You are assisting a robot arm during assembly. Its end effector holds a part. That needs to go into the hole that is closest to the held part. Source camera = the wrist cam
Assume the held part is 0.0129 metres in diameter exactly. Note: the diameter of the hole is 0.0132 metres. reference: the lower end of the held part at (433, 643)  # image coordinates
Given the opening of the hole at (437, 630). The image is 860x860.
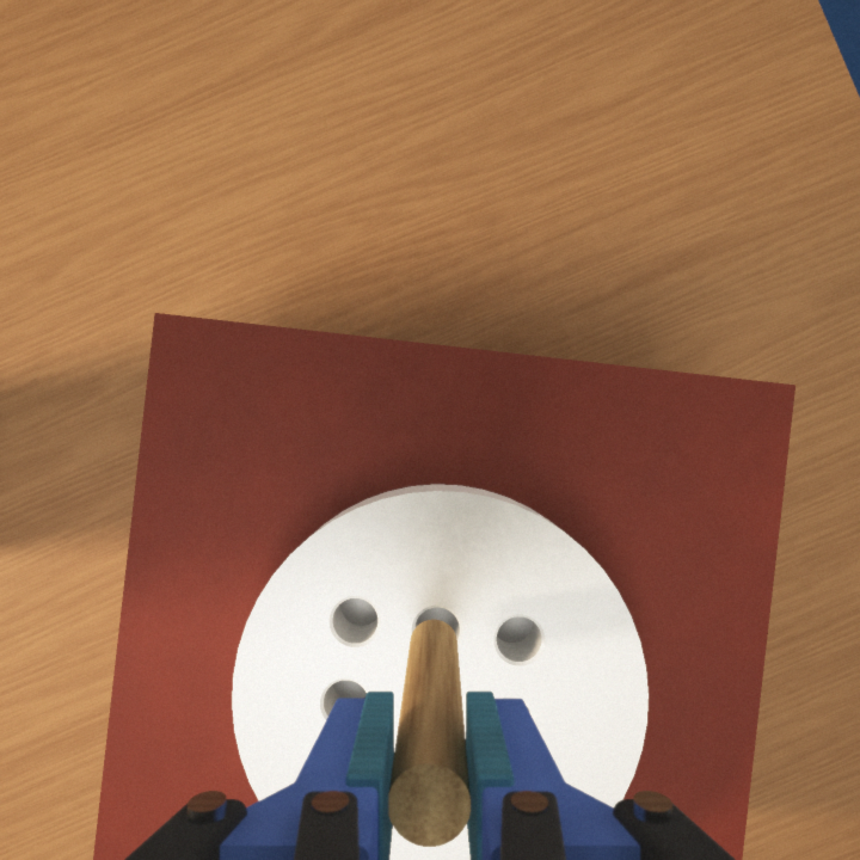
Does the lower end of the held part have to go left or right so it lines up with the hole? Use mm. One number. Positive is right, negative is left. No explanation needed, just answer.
1.1
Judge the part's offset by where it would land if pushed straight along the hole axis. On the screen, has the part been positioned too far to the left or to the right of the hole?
It has been positioned too far to the left.
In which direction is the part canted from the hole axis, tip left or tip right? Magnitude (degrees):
Right, 0.9°
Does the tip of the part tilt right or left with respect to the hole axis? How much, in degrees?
Right, 0.9°
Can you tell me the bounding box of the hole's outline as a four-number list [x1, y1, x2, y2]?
[414, 608, 460, 653]
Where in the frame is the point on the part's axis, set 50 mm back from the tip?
(431, 727)
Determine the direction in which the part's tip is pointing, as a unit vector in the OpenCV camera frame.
[0.02, 0.00, 1.00]
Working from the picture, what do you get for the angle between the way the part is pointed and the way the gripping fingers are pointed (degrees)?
0.9°
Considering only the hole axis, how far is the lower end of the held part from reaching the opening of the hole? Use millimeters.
10.7 mm
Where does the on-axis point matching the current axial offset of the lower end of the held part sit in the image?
(437, 643)
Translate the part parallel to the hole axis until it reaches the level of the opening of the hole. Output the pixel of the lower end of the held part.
(433, 630)
